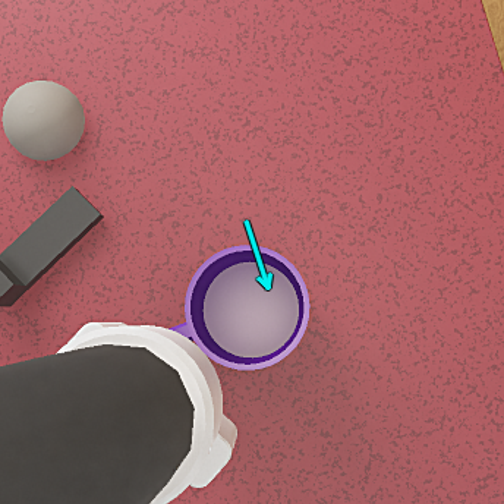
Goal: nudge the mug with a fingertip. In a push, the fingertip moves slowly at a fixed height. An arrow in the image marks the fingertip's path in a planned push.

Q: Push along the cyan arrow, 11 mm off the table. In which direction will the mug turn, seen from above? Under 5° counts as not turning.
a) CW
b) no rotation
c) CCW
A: a

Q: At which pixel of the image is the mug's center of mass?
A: [241, 311]

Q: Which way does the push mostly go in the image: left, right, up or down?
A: down

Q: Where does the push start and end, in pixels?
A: From [246, 222] to [268, 287]
